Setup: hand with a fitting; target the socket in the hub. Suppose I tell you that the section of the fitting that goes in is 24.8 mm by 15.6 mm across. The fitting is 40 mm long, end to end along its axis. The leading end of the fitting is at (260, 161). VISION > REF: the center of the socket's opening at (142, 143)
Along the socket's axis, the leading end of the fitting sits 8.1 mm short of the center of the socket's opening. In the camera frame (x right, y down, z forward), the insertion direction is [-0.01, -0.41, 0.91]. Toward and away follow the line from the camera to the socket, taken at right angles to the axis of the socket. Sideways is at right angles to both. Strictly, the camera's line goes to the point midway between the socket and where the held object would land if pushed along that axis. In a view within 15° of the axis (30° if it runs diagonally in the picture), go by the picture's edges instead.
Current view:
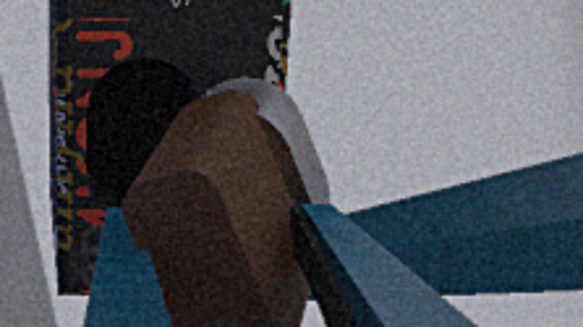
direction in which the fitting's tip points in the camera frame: [0.31, -0.38, 0.87]
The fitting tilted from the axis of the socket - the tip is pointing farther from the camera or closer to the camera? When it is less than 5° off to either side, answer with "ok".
farther
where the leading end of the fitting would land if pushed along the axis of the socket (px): (250, 139)
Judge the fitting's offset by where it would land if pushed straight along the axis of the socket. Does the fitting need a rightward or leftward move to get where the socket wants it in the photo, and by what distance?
Leftward, 14 mm
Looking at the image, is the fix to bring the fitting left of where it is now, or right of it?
The fix is to bring it left.
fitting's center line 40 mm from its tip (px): (206, 287)
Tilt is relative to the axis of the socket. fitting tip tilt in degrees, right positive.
16.8
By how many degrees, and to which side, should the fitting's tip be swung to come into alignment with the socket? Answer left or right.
16.8 degrees, left
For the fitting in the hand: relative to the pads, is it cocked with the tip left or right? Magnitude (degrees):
right, 18.5°
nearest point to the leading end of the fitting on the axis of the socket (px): (148, 165)
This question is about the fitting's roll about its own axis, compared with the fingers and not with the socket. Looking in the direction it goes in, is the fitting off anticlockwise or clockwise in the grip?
anticlockwise
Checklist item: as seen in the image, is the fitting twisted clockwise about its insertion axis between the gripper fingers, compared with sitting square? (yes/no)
No
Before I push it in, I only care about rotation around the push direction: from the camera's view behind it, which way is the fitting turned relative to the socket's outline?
Counterclockwise
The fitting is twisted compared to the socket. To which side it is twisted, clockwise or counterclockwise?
Counterclockwise
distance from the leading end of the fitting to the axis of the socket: 15 mm
